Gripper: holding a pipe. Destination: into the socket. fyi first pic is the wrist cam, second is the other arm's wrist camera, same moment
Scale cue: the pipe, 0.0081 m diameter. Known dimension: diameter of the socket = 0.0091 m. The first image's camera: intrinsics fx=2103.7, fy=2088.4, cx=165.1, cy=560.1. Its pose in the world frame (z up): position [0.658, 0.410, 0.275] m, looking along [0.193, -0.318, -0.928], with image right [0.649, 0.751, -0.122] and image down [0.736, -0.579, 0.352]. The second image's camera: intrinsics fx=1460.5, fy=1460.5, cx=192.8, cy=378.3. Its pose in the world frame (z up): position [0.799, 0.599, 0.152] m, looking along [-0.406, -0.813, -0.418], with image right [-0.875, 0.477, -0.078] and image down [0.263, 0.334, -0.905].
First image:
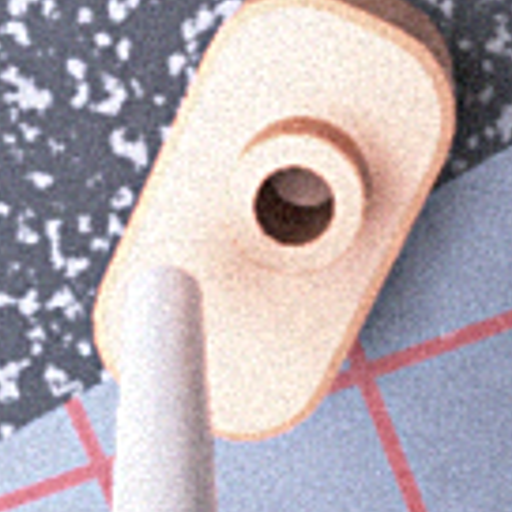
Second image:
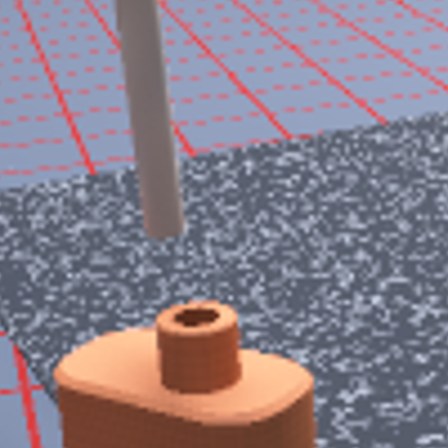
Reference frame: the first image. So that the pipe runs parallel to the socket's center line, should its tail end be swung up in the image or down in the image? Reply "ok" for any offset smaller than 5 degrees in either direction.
ok
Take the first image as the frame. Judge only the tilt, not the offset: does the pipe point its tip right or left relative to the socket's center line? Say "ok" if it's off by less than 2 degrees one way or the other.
left
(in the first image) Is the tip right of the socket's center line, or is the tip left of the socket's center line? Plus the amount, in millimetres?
left, 12 mm
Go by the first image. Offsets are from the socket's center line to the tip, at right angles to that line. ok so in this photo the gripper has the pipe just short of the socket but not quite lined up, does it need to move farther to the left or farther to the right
farther to the right
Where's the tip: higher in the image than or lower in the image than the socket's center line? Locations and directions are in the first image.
lower
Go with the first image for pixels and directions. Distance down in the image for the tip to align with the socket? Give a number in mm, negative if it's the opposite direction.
-8
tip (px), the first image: (165, 300)
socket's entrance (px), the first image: (294, 206)
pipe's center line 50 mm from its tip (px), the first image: (165, 443)
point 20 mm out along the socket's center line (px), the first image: (280, 244)
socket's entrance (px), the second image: (196, 317)
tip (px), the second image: (165, 229)
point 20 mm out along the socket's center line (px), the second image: (187, 216)
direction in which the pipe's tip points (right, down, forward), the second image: [0.11, 0.85, 0.52]
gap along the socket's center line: 13 mm
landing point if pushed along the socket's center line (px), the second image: (171, 292)
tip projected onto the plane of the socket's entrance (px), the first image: (180, 273)
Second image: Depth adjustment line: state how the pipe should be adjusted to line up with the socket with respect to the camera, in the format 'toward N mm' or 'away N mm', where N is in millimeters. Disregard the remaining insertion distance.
toward 14 mm
